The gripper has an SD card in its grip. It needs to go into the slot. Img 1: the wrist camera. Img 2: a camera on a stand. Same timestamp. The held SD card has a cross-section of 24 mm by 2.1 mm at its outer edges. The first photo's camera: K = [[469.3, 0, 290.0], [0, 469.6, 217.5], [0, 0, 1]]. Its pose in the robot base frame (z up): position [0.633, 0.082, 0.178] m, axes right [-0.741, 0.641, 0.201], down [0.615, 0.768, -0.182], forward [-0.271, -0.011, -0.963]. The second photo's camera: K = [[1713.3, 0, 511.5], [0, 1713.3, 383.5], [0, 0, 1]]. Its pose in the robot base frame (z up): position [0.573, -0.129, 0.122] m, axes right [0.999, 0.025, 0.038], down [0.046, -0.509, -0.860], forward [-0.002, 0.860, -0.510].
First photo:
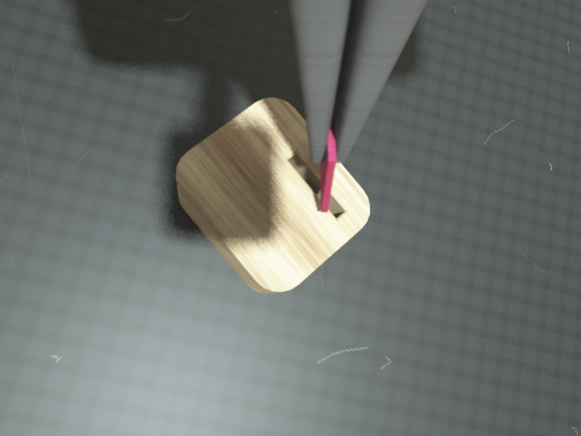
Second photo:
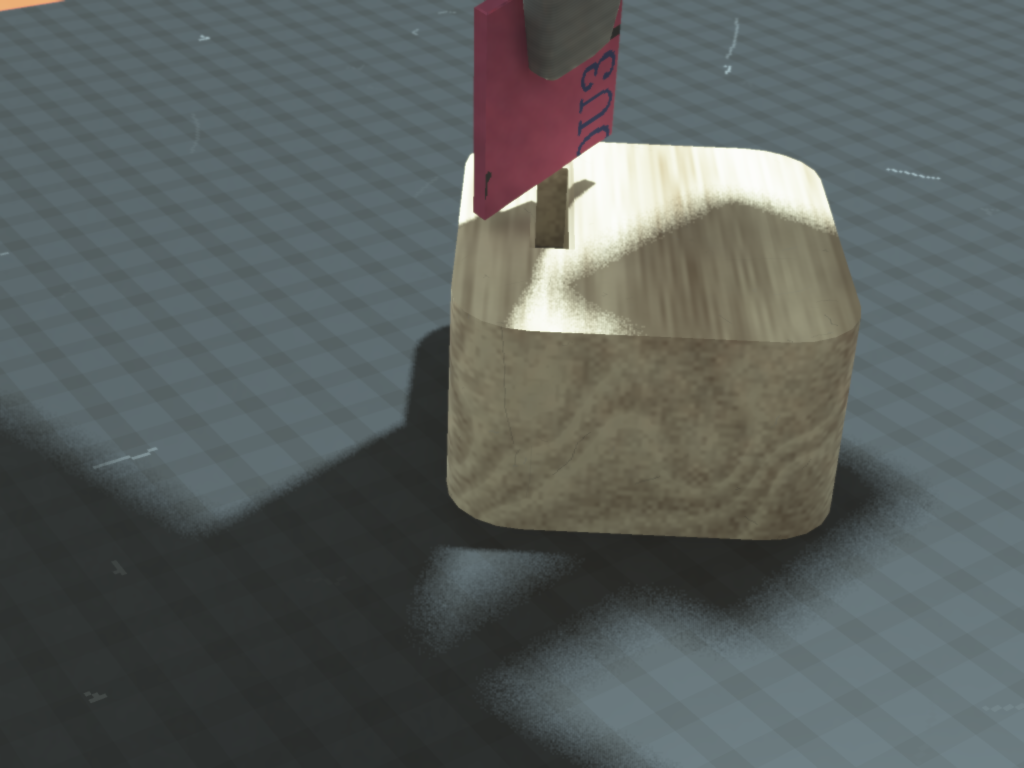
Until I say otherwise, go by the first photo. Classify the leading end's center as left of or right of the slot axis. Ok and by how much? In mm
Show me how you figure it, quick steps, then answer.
Leading end at (323, 180), slot at (317, 185)
Gap along the axis ≈ 4.0 mm
Pushed straight in, it lands at (320, 183)
Its miss has a component of 3.2 px right
Scale that way ≈ 2.84 px/mm
Offset = 3.2 / 2.84 = 1.1 mm
Answer: right, 1.1 mm
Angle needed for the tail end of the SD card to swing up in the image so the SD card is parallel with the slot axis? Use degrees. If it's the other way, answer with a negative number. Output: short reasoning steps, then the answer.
Leading end at (323, 180)
30 mm back along its center line: (330, 126)
If it were straight, that would be at (352, 151)
The difference has a component of 25.0 px up in the image
At about 3.48 px/mm, that's 25.0 / 3.48 = 7.2 mm
Its tail end leans asin(7.2 / 30) = 14° that way, so its leading end points down in the image
Answer: -14
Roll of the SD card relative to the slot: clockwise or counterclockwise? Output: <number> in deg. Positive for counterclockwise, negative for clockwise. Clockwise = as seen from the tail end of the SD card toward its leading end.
-42
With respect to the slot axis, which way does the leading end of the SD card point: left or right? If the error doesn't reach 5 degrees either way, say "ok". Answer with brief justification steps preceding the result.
Leading end at (323, 180)
30 mm back along its center line: (330, 126)
If it were straight, that would be at (352, 151)
The difference has a component of 20.6 px left
At about 3.51 px/mm, that's 20.6 / 3.51 = 5.9 mm
Its tail end leans asin(5.9 / 30) = 11° that way, so its leading end points right
Answer: right
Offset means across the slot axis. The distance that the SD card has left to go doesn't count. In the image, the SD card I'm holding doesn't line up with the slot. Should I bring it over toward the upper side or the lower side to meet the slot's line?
lower
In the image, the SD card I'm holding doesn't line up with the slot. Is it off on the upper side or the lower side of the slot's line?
upper
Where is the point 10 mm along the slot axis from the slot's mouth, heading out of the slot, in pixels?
(324, 177)
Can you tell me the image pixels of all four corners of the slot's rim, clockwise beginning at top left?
(287, 159), (297, 152), (346, 210), (337, 218)
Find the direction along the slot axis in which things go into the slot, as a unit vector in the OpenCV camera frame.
[-0.20, 0.18, 0.96]
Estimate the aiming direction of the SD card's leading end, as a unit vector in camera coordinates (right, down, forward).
[0.00, 0.42, 0.91]
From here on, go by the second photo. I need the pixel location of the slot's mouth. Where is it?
(552, 202)
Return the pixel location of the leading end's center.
(544, 173)
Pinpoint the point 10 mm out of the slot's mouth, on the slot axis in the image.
(556, 131)
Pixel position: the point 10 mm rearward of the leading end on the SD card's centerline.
(546, 113)
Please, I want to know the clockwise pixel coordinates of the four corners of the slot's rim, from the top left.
(537, 162), (568, 163), (569, 246), (535, 245)
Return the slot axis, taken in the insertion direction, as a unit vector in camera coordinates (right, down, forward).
[-0.04, 0.86, 0.51]
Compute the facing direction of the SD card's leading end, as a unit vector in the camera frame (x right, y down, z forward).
[-0.02, 0.66, 0.75]
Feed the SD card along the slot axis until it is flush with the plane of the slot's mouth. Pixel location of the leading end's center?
(542, 201)
